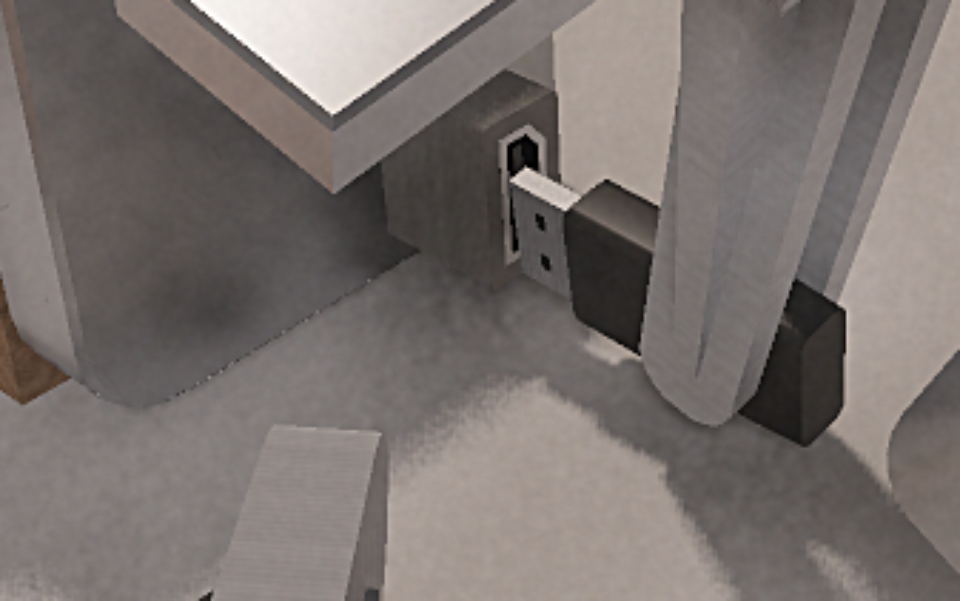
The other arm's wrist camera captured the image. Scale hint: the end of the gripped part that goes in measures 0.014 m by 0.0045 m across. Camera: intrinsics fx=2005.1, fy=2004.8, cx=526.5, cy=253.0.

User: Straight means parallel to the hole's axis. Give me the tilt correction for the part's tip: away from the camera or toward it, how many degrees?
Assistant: Away from the camera, 3°

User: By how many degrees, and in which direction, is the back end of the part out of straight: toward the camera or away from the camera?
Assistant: 3°, away from the camera

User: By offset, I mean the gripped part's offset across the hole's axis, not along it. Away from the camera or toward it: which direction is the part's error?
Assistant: Toward the camera.

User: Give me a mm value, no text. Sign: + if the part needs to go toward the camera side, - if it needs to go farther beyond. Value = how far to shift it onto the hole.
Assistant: -1

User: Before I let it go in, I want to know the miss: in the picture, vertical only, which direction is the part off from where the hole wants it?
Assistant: Down

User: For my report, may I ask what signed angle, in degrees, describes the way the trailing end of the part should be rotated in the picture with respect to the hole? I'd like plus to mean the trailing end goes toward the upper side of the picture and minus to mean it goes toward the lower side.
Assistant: +2°

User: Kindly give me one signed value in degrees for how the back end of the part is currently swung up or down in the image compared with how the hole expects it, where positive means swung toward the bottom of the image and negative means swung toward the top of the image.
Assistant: +2°

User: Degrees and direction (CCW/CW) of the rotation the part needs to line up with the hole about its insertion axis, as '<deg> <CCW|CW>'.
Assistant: 9 CW

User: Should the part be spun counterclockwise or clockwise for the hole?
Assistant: Clockwise

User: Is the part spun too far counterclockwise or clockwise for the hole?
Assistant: Counterclockwise
